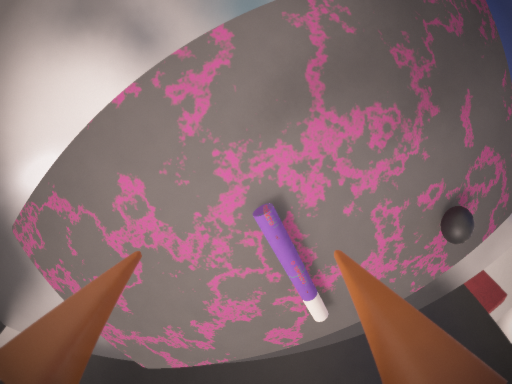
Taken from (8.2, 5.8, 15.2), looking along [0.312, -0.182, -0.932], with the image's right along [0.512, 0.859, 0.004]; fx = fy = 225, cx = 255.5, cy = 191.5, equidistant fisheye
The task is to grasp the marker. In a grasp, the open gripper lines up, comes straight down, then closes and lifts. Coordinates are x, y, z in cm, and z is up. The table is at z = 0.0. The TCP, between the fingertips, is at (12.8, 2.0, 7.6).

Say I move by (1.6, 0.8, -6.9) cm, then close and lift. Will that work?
No.
